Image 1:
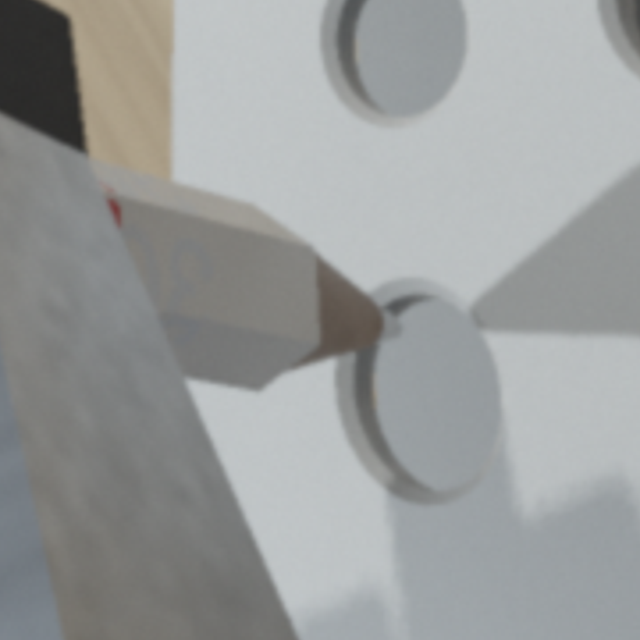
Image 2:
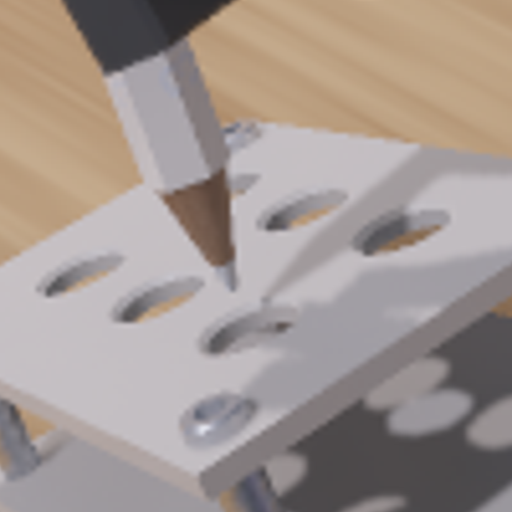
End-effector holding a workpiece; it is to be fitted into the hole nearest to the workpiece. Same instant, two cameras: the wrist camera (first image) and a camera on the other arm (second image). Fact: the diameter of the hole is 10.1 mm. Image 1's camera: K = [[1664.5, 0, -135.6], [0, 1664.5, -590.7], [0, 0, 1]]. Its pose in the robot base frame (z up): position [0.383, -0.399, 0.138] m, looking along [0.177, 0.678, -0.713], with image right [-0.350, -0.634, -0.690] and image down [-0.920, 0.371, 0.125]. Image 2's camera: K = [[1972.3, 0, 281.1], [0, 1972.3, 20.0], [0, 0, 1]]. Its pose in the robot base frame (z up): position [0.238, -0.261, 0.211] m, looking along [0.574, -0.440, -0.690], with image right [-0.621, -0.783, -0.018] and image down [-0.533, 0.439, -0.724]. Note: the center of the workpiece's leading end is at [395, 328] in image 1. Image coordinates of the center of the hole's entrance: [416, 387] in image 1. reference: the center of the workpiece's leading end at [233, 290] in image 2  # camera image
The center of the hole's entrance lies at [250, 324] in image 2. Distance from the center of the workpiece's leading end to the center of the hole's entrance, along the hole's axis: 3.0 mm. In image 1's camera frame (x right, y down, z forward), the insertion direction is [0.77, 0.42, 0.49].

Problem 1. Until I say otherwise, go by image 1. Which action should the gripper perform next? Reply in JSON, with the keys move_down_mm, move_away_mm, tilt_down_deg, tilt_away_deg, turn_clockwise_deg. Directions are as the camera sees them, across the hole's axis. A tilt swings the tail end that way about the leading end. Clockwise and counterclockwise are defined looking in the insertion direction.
{"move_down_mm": 2.8, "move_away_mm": 0.5, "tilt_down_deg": 0, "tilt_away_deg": 2, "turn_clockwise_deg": 0}
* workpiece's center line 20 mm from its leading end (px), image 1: [175, 276]
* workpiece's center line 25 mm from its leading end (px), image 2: [148, 64]
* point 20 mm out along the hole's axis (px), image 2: [173, 147]
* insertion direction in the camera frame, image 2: [0.37, 0.90, 0.24]
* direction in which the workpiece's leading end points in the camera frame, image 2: [0.33, 0.91, 0.24]
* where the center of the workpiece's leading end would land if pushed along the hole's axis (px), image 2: [244, 315]
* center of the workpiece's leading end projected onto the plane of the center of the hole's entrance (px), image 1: [426, 336]
